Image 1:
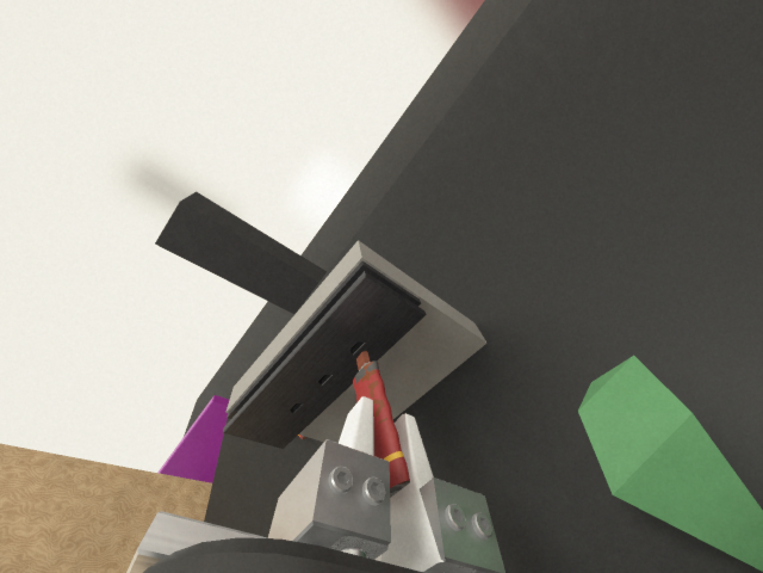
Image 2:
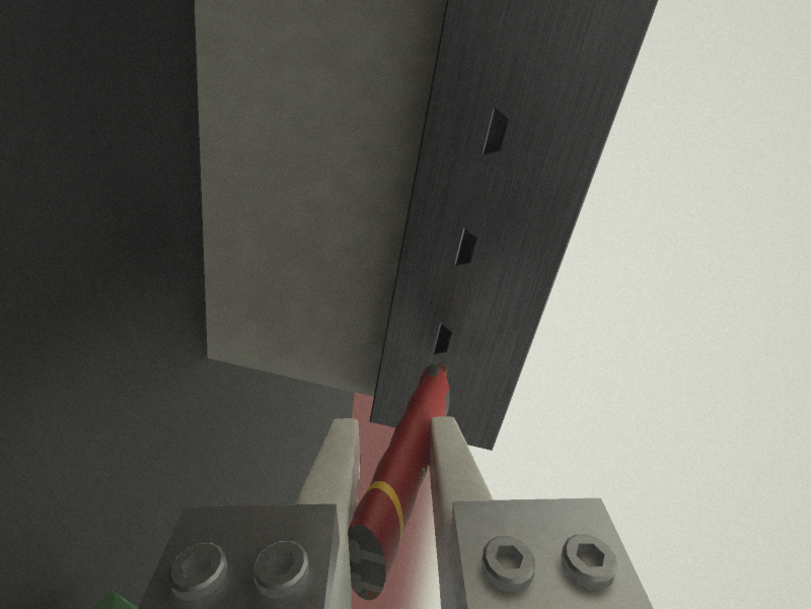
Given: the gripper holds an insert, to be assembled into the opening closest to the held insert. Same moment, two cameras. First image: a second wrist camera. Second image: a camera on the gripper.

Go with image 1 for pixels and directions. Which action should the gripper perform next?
Tilt the insert's back end 5° to the left and 8° nearer to the camera, pivoting on its leading end. Turn it 10° clockwise, as seen from its back end. Move the insert 1.5 mm to the left and 3.4 mm further from the camera. Then slide it straight in.
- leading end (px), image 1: (361, 355)
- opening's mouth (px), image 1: (356, 347)
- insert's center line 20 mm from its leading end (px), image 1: (372, 402)
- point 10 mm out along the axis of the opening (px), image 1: (358, 365)
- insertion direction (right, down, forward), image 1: [-0.15, -0.55, 0.82]
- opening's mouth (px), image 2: (442, 340)
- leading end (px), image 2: (442, 375)
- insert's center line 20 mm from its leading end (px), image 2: (418, 434)
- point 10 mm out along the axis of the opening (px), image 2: (439, 366)
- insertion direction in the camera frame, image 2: [0.14, -0.47, 0.87]
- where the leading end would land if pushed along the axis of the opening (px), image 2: (445, 354)
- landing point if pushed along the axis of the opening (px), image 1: (359, 341)

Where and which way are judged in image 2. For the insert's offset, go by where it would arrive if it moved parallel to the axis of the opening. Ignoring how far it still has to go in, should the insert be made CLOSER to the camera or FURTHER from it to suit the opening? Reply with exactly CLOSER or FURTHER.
CLOSER

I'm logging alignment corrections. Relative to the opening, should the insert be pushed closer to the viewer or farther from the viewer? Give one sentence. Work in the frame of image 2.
It should be pushed closer to the viewer.

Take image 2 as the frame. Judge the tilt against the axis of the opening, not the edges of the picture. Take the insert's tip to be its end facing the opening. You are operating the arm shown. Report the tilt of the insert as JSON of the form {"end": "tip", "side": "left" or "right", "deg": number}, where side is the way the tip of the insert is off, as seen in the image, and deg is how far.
{"end": "tip", "side": "right", "deg": 9}
